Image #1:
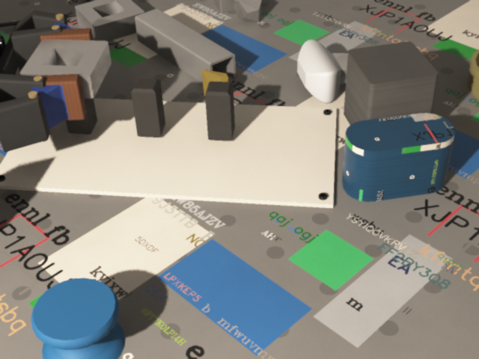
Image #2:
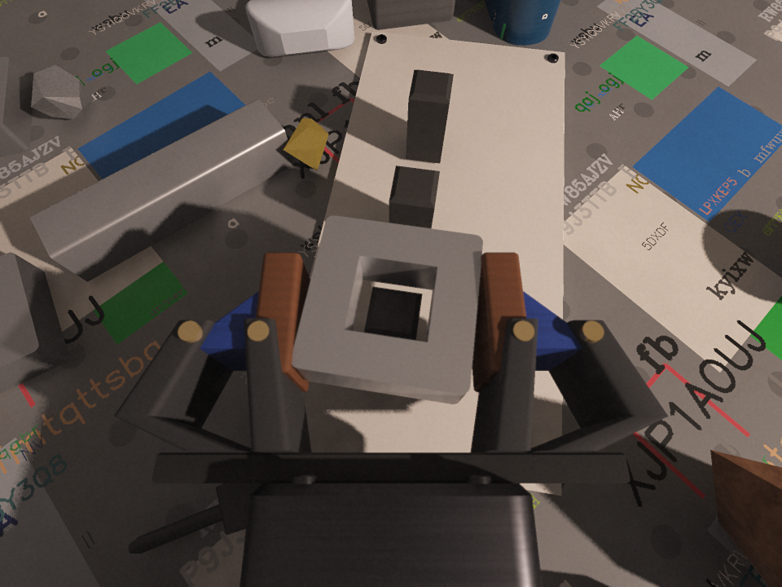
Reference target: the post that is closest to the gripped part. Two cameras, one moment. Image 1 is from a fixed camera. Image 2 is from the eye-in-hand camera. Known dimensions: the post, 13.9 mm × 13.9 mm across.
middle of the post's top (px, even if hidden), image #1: [73, 80]
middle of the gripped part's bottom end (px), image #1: [69, 78]
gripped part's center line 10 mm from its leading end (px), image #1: [66, 63]
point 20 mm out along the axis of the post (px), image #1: [67, 49]
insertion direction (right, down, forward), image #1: [0.03, 0.78, 0.63]
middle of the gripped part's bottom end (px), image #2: [392, 317]
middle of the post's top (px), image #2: [393, 311]
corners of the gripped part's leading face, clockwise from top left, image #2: [333, 242], [473, 261], [459, 405], [301, 380]
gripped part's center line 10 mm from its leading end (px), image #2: [392, 303]
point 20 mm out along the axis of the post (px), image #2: [394, 280]
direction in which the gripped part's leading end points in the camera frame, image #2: [0.00, 0.39, 0.92]
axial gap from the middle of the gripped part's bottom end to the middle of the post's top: 1.2 mm
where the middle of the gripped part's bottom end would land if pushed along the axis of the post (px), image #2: [392, 319]
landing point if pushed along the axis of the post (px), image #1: [70, 80]
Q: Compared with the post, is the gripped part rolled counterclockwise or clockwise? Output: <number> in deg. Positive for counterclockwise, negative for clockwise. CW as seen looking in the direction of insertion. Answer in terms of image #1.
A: 0
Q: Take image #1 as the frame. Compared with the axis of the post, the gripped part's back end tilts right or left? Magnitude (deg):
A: 0 deg
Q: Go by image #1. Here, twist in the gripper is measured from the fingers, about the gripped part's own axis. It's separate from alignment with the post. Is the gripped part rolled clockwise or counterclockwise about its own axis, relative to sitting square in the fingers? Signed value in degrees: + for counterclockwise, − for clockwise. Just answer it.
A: -9
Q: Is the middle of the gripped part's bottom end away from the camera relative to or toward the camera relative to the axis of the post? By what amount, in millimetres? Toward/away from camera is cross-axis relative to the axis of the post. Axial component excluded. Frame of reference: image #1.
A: 0.9 mm away
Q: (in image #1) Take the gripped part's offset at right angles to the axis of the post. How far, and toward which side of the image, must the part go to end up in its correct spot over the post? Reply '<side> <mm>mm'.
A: right 2.1mm
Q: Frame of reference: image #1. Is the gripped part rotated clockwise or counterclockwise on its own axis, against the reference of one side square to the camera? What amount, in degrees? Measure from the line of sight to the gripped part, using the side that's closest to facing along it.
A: 23 deg clockwise
